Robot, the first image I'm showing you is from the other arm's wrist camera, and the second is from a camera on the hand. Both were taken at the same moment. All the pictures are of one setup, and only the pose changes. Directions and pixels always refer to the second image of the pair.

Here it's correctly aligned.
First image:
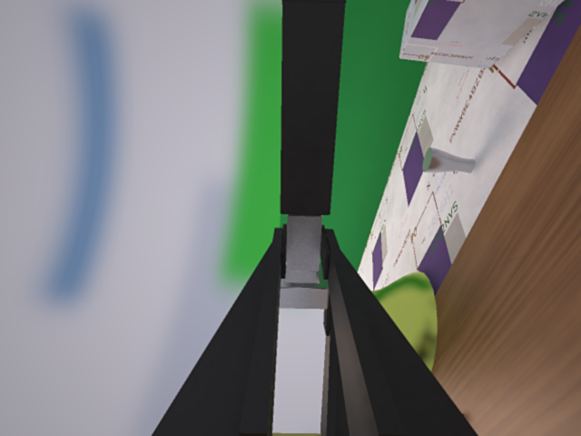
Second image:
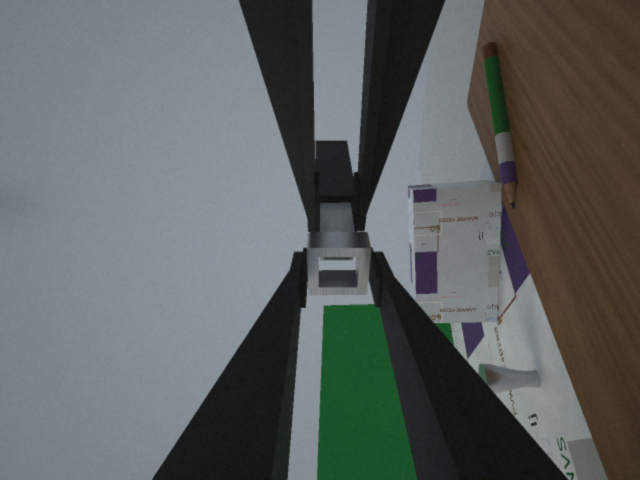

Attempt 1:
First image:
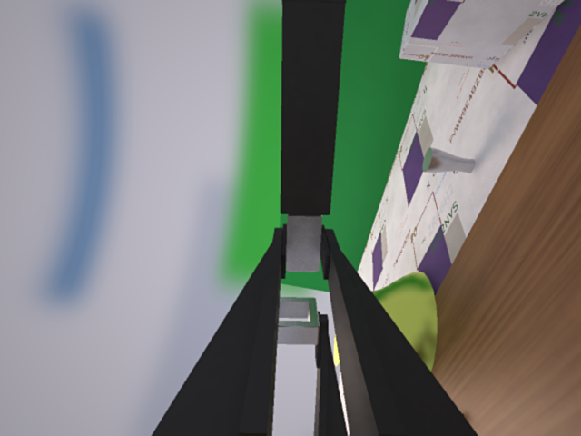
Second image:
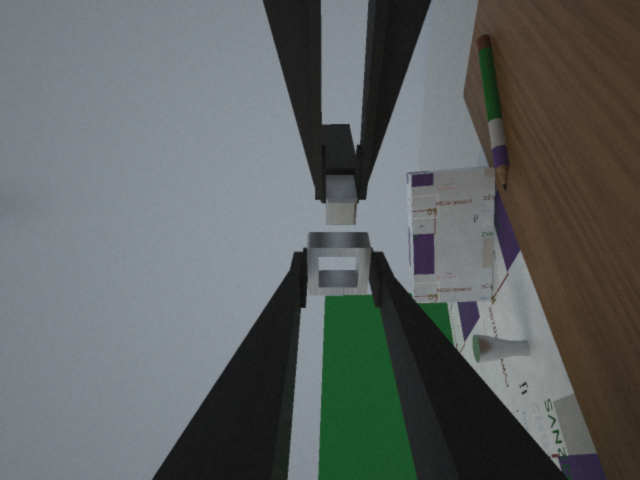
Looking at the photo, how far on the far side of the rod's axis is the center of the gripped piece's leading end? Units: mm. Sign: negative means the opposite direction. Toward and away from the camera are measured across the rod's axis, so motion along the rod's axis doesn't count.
3

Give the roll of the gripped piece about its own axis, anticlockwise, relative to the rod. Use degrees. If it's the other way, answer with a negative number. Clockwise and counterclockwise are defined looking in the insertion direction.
0

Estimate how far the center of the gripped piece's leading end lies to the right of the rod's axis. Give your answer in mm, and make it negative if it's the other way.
-3

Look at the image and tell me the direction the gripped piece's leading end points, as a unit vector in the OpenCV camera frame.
[-0.01, -0.59, 0.81]

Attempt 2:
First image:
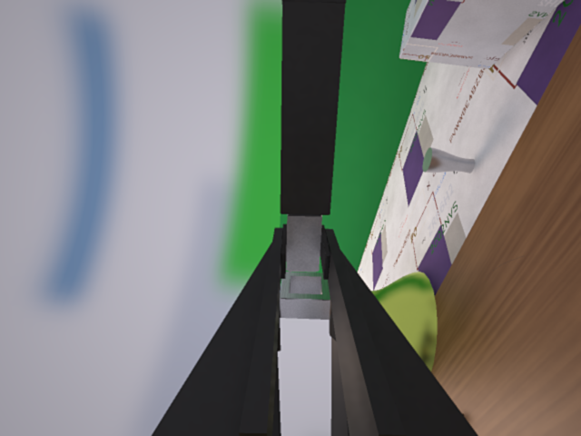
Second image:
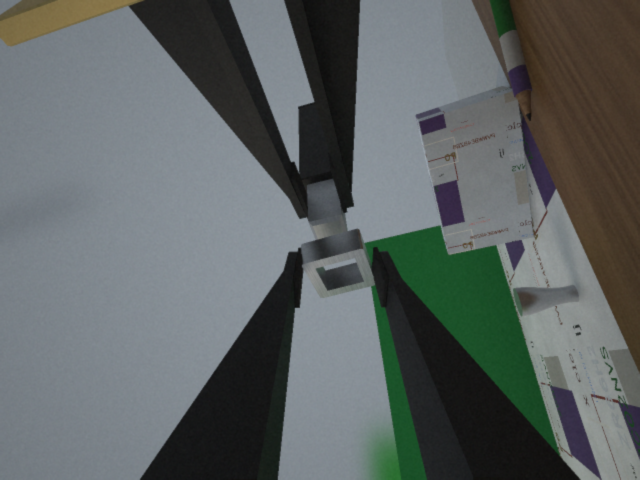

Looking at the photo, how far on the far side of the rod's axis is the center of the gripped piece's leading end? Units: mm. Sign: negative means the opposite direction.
2

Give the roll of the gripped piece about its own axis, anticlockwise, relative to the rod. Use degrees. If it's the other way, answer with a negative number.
3

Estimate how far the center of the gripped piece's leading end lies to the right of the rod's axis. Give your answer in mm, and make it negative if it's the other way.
3

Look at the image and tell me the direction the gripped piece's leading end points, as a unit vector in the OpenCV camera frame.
[-0.08, -0.73, 0.68]

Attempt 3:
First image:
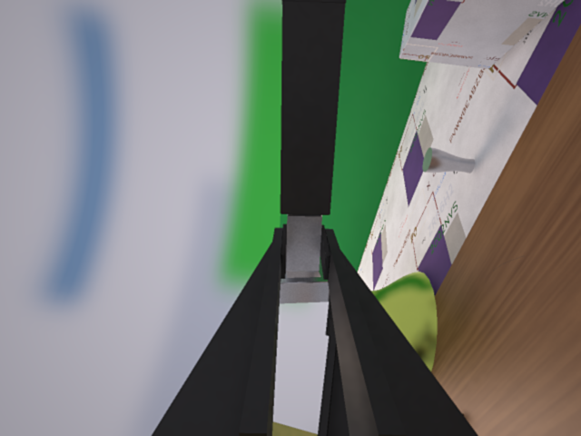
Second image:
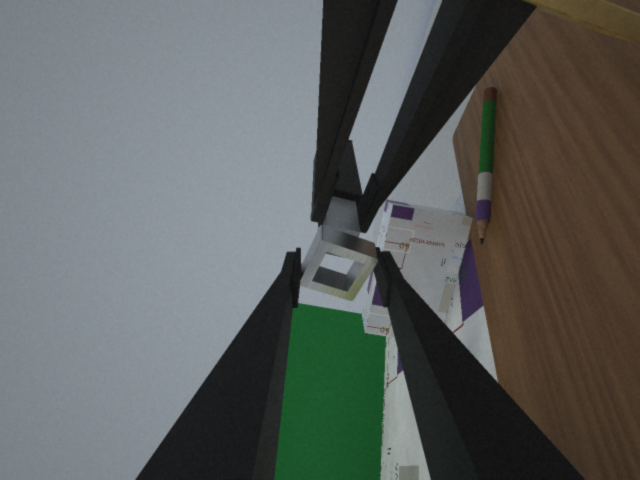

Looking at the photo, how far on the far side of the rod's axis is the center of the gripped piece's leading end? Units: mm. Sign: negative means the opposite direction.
3

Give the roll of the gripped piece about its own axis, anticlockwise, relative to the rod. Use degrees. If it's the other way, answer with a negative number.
-6

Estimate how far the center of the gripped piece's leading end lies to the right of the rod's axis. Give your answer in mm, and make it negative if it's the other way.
-1

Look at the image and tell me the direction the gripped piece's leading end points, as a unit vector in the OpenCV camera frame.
[0.00, -0.58, 0.81]

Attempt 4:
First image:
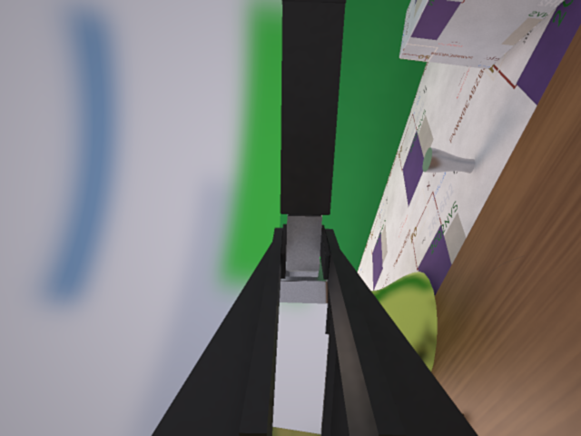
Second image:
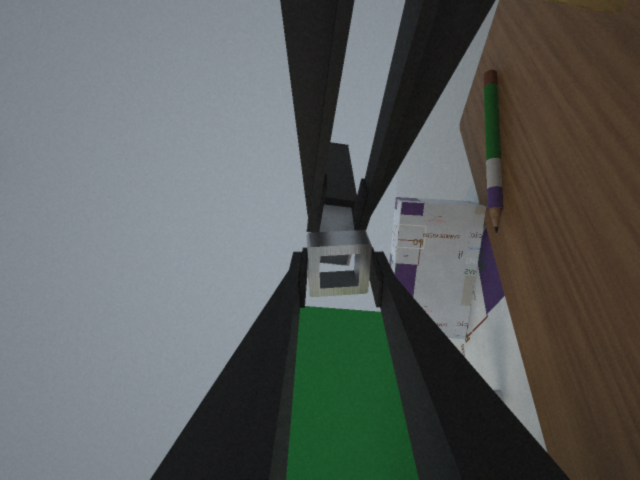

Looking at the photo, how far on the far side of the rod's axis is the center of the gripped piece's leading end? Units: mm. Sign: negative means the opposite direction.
0

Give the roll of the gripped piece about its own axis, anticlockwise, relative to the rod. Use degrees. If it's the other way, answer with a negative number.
8

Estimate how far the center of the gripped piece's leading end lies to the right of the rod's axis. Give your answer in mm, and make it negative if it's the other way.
0

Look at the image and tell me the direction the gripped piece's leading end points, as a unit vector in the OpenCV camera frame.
[-0.10, -0.53, 0.84]
